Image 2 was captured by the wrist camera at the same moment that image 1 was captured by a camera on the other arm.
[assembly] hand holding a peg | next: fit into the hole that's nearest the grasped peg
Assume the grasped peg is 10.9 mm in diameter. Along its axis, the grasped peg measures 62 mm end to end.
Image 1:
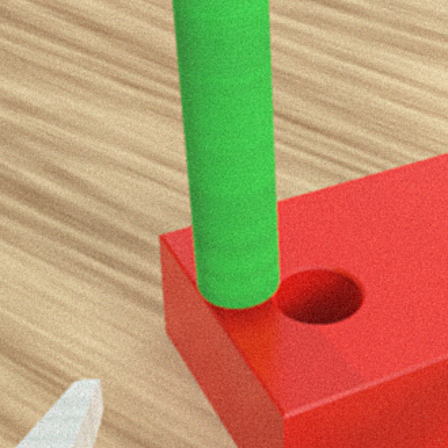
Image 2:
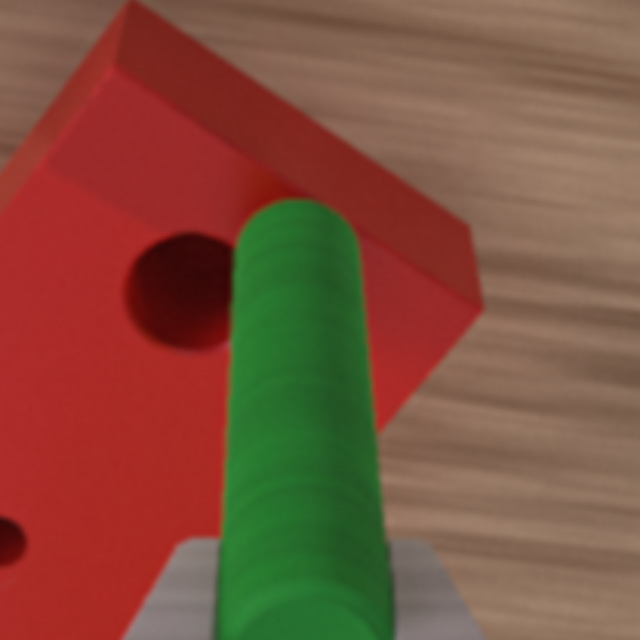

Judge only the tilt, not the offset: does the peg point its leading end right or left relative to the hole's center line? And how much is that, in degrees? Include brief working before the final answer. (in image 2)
Leading end at (297, 252)
50 mm back along its center line: (304, 561)
If it were straight, that would be at (295, 584)
The difference has a component of 7.3 px right
At about 15.34 px/mm, that's 7.3 / 15.34 = 0.5 mm
Its rear end leans asin(0.5 / 50) = 1° that way, so its leading end points left
So: 1° left
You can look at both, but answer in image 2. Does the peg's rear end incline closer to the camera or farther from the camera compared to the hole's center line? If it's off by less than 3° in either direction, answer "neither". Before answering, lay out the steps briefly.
If it were straight, the peg would be seen about 26° from end-on
It's seen about 24° from end-on
Its rear end leans 26 - 24 = 2° closer to the camera, so its leading end points farther from the camera
So: neither
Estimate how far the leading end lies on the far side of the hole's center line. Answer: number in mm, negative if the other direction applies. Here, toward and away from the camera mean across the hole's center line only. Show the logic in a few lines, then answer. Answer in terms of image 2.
Image 2: leading end at (297, 252), hole at (192, 294)
Image 1: leading end at (238, 285), hole at (318, 293)
Let g be the gap along the axis, d the offset away from image 2's camera, and s the offset to the right in image 2
s ≈ 9.1 mm
In image 2 it looks -4.6 mm out along the axis: 0.45 g + 0.89 d - 0.05 s = -4.6
In image 1 it looks 0.9 mm out along the axis: 0.77 g + 0.56 d + 0.31 s = 0.9
Solving: g = 1.4 mm, d = -5.4 mm
So: -5.4
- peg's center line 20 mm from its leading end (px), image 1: (231, 161)
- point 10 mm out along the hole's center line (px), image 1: (319, 233)
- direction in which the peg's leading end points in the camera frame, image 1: [0.00, 0.83, 0.56]
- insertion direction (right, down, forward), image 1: [-0.03, 0.84, 0.54]
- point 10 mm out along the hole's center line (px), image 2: (186, 348)
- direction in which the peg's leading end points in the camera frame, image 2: [-0.01, -0.35, 0.94]
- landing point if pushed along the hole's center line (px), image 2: (297, 246)
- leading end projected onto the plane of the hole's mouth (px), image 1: (239, 293)
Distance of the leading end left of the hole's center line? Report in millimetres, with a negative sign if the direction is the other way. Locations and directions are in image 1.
10.6
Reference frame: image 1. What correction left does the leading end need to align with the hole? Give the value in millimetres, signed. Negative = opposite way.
-10.6
